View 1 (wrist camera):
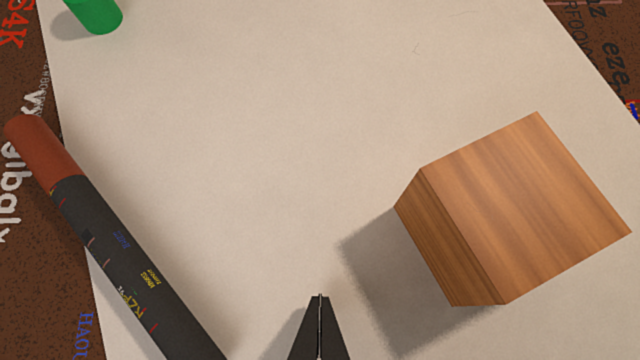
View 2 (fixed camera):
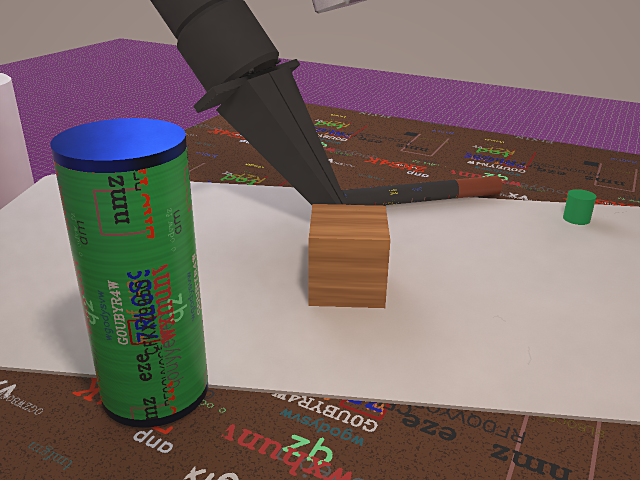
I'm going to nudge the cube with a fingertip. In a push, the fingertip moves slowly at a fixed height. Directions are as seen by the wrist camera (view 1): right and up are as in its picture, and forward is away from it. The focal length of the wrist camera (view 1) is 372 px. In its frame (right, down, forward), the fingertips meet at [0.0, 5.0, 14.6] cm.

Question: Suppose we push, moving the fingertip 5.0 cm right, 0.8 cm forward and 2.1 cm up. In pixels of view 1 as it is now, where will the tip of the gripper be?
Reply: [441, 250]

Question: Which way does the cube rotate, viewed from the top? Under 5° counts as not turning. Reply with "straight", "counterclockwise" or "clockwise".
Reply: straight
